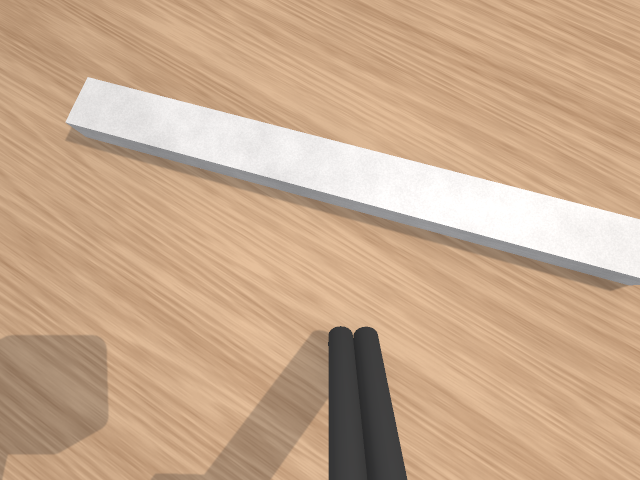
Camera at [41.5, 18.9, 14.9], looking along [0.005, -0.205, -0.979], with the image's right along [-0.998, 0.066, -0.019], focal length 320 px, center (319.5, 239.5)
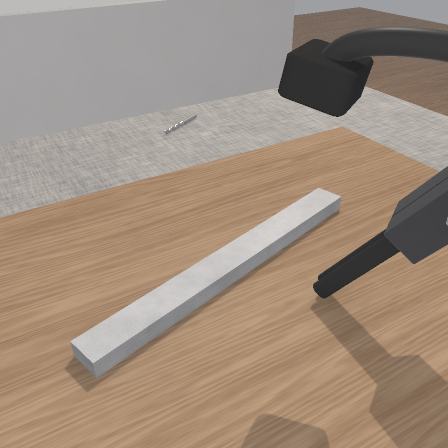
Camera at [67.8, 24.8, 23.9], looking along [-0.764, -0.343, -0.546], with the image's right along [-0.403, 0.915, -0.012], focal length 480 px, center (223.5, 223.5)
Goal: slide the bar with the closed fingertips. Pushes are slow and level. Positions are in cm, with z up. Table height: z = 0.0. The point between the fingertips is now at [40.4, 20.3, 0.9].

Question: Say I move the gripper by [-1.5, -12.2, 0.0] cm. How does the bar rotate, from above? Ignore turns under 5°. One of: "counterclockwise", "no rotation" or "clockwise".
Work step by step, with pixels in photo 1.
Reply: The push goes from [352, 338] to [361, 82].
In photo 1, it goes mostly up.
The center of mass is at [347, 177].
The push's line passes right of the center of mass.
Pushing up, right of the center of mass, turns it counterclockwise.
Answer: counterclockwise

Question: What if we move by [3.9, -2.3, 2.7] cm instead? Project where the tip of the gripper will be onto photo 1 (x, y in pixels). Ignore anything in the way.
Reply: [243, 284]

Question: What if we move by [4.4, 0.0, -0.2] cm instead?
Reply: [248, 345]

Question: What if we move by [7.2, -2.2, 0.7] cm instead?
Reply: [176, 296]

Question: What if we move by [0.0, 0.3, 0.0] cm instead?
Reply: [353, 345]
